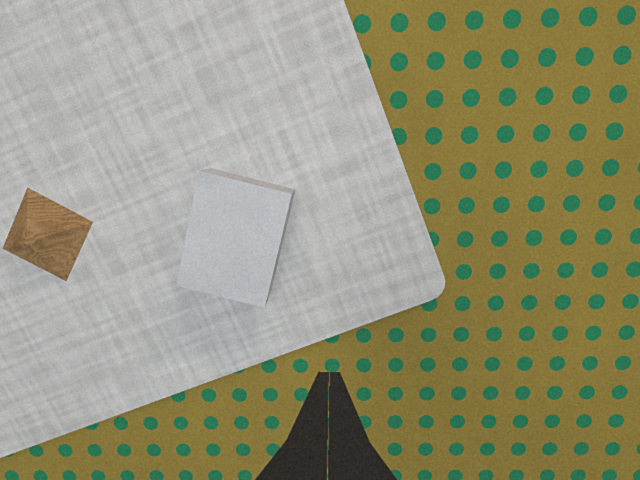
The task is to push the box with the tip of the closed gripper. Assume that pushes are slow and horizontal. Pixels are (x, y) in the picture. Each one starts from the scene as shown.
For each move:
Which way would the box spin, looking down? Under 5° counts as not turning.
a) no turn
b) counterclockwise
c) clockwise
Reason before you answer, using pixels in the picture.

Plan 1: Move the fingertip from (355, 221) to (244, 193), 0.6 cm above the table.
Center of mass: (237, 236)
Looking along the push, its line passes 2.8 cm right of the center of mass.
Pushing on the right turns it counterclockwise.
Answer: b

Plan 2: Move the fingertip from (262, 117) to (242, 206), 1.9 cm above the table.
Center of mass: (237, 236)
The line of the push goes through the center of mass.
That leaves almost no lever to turn it.
Answer: a

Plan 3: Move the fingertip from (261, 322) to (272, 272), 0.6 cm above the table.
Center of mass: (237, 236)
Looking along the push, its line passes 2.8 cm right of the center of mass.
Pushing on the right turns it counterclockwise.
Answer: b
